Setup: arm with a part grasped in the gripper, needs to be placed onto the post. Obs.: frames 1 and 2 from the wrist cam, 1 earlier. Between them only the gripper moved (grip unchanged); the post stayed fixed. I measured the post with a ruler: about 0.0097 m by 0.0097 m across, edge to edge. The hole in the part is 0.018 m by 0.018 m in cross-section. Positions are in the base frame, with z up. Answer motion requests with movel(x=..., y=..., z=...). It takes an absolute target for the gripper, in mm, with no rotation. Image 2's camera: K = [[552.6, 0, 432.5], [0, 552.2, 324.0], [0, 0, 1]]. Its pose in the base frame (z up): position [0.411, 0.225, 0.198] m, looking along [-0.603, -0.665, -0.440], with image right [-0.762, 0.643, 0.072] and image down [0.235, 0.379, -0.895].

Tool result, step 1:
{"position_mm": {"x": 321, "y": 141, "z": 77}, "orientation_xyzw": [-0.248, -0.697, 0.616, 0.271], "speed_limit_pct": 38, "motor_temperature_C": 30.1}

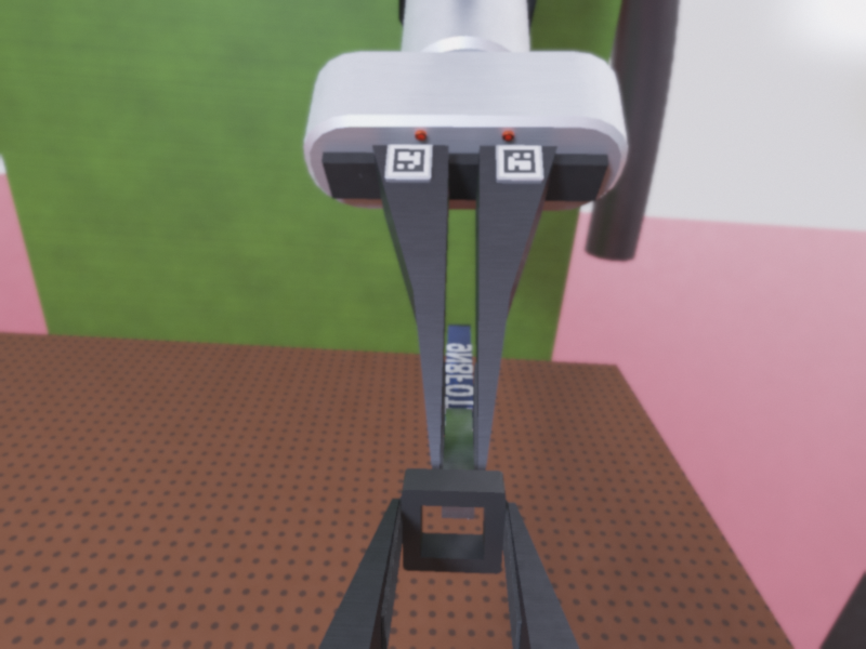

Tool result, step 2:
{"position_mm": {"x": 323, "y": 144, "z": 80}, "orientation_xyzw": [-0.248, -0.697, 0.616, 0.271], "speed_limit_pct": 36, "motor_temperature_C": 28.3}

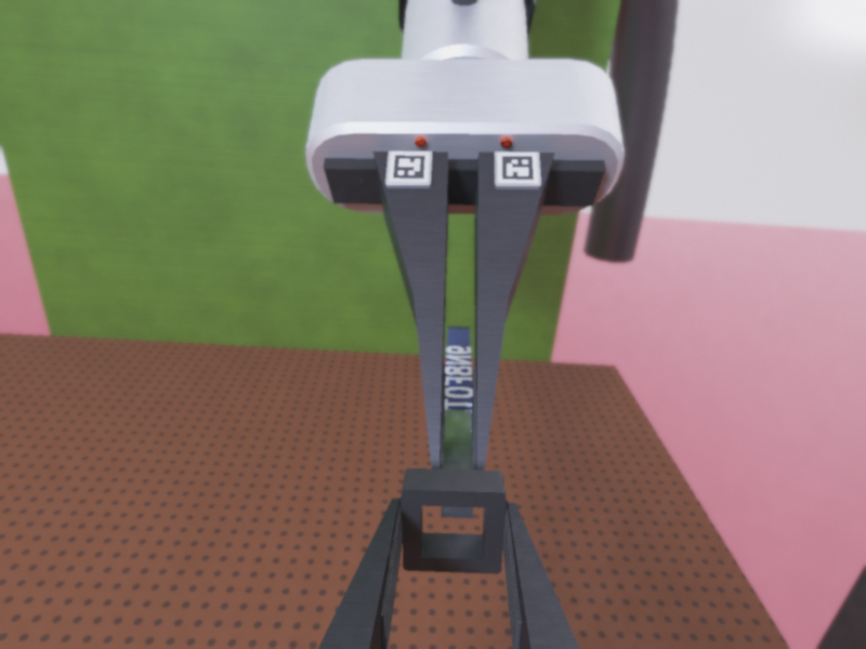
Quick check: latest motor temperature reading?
28.3 C

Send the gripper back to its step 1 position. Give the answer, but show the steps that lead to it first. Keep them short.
Now at {"x": 323, "y": 144, "z": 80}
Move by {"x": -2, "y": -3, "z": -3}
x: 323 - 2 = 321
y: 144 - 3 = 141
z: 80 - 3 = 77
Final answer: movel(x=321, y=141, z=77)
